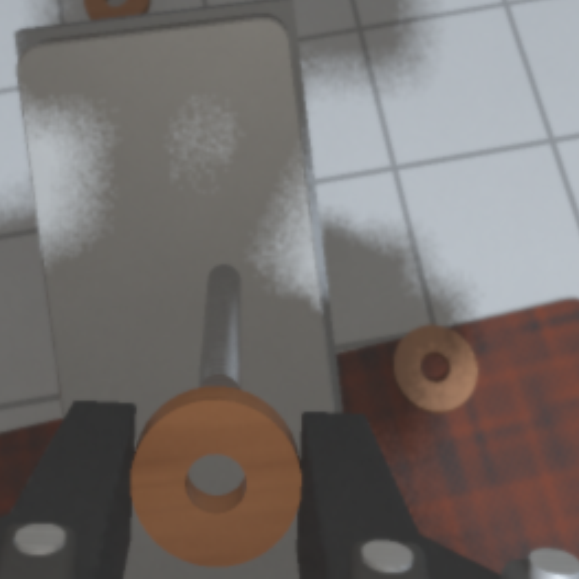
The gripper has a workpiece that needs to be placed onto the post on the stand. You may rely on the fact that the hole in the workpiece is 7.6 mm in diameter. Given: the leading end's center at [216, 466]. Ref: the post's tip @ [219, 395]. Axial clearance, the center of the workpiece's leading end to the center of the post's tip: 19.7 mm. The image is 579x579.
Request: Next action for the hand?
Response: It's lined up and straight, so slide it straight on.
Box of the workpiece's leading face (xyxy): [133, 385, 299, 546]
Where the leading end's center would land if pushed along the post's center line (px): [219, 397]
